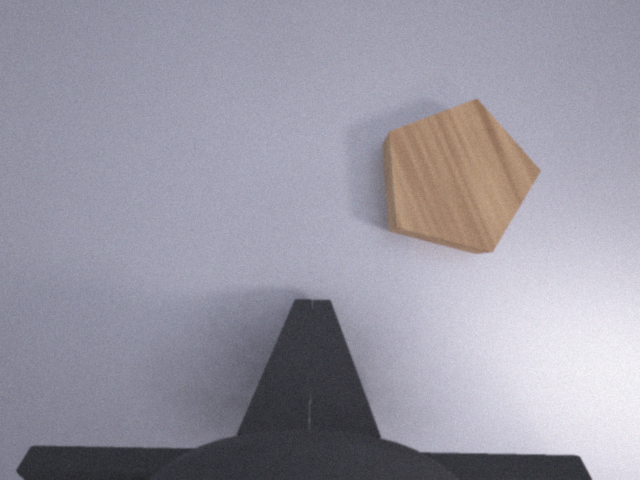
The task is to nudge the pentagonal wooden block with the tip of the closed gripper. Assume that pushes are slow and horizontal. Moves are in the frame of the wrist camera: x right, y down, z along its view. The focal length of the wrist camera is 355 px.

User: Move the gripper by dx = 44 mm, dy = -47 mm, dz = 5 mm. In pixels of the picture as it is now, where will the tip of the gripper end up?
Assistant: [425, 184]

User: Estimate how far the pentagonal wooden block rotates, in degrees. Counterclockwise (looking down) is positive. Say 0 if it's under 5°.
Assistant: -10

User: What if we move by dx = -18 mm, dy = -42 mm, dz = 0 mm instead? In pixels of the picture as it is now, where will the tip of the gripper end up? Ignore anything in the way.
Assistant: [265, 198]

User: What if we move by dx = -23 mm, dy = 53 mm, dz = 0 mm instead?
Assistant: [252, 447]
